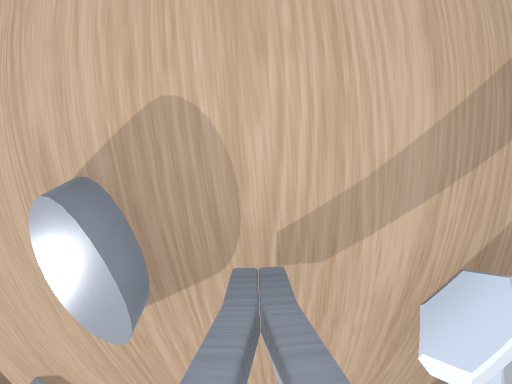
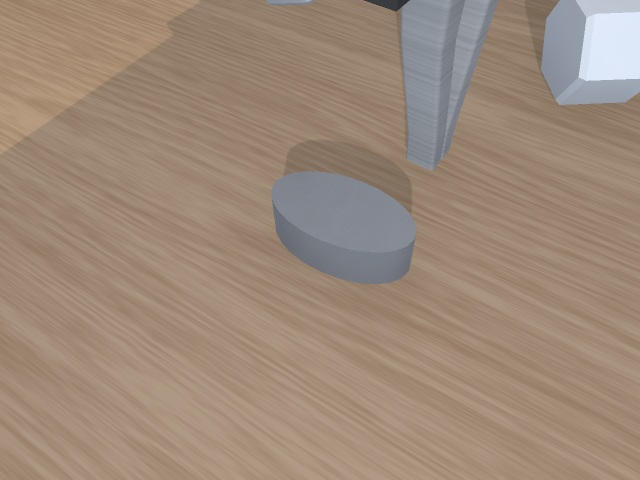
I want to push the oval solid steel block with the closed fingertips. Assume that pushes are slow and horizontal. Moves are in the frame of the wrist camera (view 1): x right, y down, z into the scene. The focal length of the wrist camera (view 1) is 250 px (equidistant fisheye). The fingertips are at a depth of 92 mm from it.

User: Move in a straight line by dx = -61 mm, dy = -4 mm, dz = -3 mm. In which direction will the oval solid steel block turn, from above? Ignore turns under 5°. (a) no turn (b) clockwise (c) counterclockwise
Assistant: a

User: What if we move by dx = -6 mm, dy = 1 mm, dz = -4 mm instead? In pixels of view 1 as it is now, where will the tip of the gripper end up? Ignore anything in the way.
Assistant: [243, 290]
